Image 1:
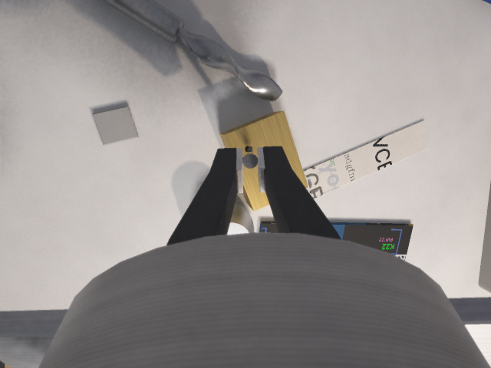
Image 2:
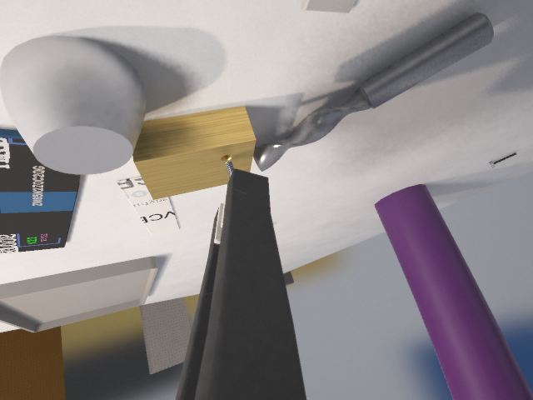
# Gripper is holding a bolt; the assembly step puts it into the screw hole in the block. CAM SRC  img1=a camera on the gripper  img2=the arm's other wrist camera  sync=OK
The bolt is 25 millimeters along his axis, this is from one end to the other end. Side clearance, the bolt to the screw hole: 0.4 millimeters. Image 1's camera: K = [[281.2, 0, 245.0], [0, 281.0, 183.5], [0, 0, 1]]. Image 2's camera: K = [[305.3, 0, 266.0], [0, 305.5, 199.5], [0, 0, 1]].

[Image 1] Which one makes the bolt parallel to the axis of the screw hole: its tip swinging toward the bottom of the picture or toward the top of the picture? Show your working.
Tip at [249, 149]
20 mm back along its center line: [250, 158]
If it were straight, that would be at [260, 153]
The difference has a component of 5.0 px toward the bottom of the picture
At about 2.13 px/mm, that's 5.0 / 2.13 = 2.3 mm
Its tail end leans asin(2.3 / 20) = 7° that way, so its tip points toward the top of the picture
Final answer: down
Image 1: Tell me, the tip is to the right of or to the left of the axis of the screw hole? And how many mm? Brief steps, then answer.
Tip at [249, 149], screw hole at [248, 149]
Gap along the axis ≈ 2.6 mm
Pushed straight in, it lands at [248, 148]
Its miss has a component of 0.0 px to the left
Scale that way ≈ 1.79 px/mm
Offset = 0.0 / 1.79 = 0.0 mm
Final answer: 0.0 mm
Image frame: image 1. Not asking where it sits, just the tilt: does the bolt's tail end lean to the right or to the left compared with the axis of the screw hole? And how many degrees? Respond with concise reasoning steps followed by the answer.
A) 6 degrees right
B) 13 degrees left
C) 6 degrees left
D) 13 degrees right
Tip at [249, 149]
20 mm back along its center line: [250, 158]
If it were straight, that would be at [260, 153]
The difference has a component of 9.6 px to the left
At about 2.07 px/mm, that's 9.6 / 2.07 = 4.6 mm
Its tail end leans asin(4.6 / 20) = 13° that way, so its tip points to the right
Final answer: B
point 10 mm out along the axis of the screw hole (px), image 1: [253, 150]
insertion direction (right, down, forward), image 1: [-0.23, -0.21, 0.95]
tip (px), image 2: [228, 163]
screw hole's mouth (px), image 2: [226, 158]
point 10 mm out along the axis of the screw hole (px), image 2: [232, 178]
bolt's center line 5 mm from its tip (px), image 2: [231, 171]
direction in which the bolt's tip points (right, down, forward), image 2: [-0.29, -0.77, 0.57]
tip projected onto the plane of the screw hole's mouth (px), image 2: [227, 157]
